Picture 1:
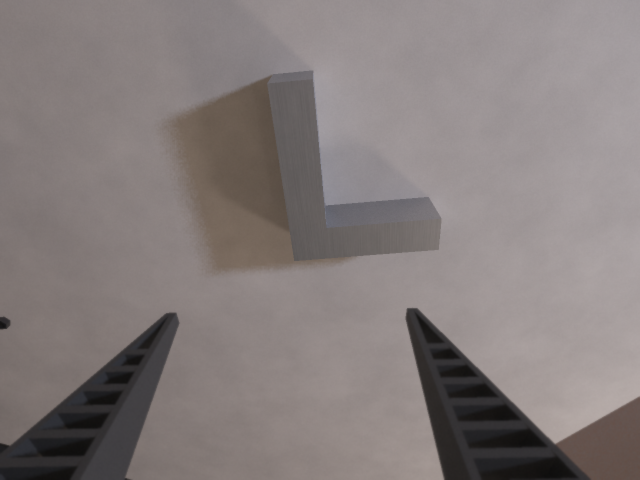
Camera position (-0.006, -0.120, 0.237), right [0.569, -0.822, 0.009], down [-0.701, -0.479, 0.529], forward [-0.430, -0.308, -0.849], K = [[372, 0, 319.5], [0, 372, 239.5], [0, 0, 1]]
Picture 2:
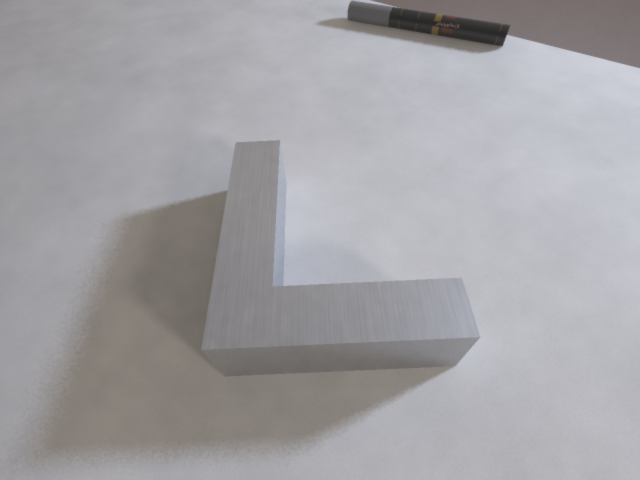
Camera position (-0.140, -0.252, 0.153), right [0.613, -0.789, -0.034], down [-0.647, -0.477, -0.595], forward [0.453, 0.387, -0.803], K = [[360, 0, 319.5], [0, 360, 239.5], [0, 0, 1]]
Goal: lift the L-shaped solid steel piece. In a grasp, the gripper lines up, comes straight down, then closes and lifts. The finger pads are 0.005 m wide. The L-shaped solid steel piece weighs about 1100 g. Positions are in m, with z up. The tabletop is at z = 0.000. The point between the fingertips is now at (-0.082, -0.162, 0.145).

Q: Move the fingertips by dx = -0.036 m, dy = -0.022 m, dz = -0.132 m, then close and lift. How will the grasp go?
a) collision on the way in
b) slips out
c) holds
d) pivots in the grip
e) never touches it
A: a

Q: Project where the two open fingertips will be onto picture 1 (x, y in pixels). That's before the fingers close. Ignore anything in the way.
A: (246, 228) and (355, 226)

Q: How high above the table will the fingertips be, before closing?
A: 0.013 m

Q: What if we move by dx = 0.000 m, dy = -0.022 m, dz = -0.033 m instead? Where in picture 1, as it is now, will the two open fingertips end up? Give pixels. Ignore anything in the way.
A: (250, 284) and (428, 280)

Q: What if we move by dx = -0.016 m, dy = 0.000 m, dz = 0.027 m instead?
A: (126, 416) and (388, 411)
